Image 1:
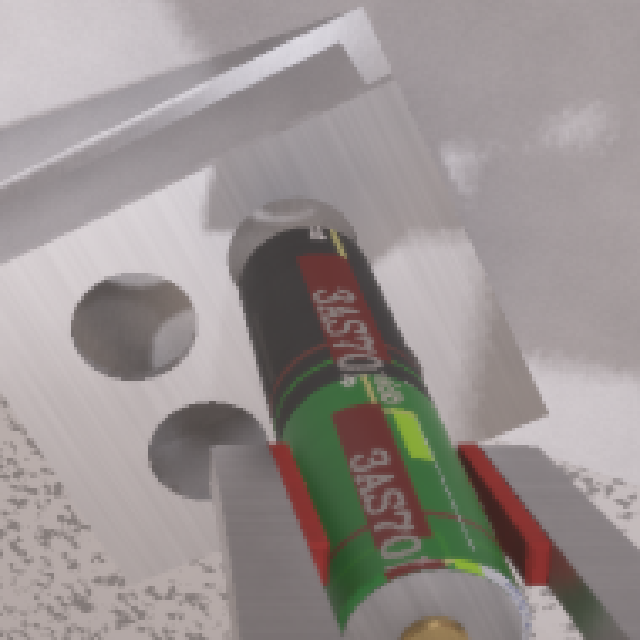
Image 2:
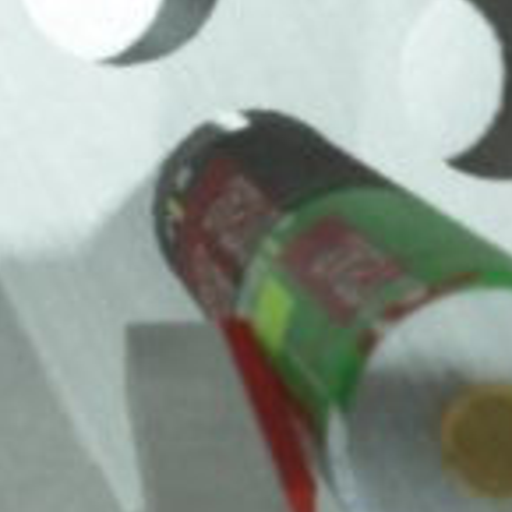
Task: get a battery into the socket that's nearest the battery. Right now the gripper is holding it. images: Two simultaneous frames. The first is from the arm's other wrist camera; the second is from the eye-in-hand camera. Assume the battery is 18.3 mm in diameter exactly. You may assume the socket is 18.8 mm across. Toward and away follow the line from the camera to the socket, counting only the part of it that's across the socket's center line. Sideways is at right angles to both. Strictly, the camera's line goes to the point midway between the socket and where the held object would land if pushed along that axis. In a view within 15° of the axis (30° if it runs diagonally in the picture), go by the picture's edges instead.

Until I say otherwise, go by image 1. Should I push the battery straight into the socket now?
Yes. It's lined up and straight, so guide it straight in.
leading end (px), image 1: (304, 284)
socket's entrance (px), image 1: (292, 255)
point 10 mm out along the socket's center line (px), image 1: (305, 291)
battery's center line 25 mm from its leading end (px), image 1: (341, 388)
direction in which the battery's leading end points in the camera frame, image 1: [0.00, -0.39, 0.92]
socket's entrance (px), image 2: (255, 212)
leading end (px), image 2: (269, 227)
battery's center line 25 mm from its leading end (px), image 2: (333, 287)
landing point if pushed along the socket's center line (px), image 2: (253, 212)
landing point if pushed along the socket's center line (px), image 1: (294, 255)
